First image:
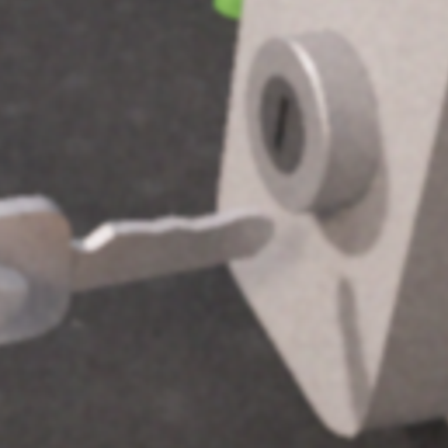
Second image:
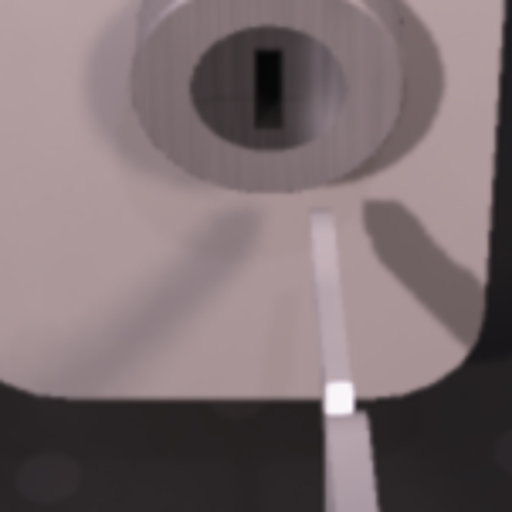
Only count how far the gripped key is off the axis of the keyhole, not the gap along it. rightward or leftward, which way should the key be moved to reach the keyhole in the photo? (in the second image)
leftward
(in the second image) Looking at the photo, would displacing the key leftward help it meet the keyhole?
Yes
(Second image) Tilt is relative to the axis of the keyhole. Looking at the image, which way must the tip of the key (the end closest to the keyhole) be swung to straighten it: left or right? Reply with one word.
right
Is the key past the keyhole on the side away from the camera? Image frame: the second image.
Yes
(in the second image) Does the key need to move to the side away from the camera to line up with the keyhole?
No
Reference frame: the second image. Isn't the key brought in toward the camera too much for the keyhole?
No
